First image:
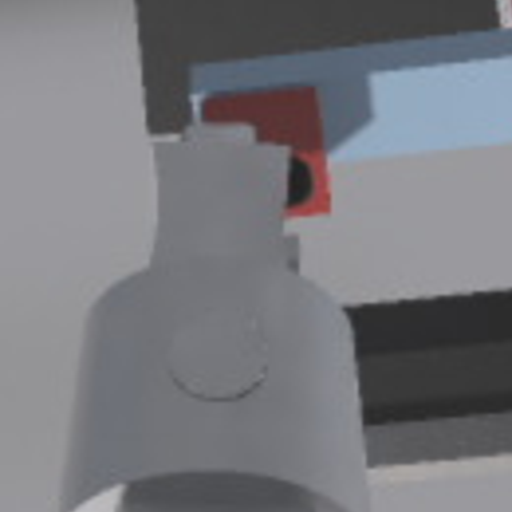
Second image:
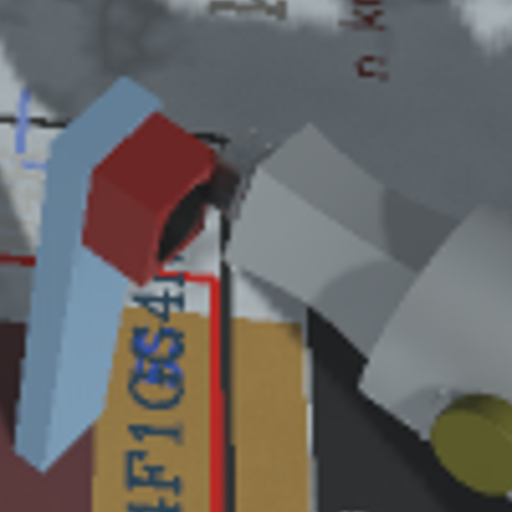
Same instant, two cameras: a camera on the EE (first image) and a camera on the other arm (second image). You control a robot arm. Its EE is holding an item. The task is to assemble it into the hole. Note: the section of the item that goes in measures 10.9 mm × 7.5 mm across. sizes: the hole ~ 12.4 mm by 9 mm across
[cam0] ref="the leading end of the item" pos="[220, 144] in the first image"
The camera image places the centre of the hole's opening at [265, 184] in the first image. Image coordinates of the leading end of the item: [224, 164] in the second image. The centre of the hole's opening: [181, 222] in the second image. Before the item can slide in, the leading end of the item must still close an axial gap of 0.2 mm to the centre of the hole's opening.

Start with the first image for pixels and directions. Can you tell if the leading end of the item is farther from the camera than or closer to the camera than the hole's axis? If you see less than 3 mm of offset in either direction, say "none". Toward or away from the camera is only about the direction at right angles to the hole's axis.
Closer
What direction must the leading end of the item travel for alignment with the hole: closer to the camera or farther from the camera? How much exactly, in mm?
7.2 mm farther
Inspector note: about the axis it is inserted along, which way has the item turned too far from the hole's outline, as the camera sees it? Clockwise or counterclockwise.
clockwise
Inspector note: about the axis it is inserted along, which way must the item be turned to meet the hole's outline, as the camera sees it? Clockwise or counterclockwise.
counterclockwise
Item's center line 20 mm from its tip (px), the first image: [218, 270]
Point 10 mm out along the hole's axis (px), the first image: [267, 244]
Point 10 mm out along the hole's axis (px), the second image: [245, 267]
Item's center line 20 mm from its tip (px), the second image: [358, 253]
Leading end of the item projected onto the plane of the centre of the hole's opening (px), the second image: [223, 164]
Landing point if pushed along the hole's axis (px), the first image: [220, 143]
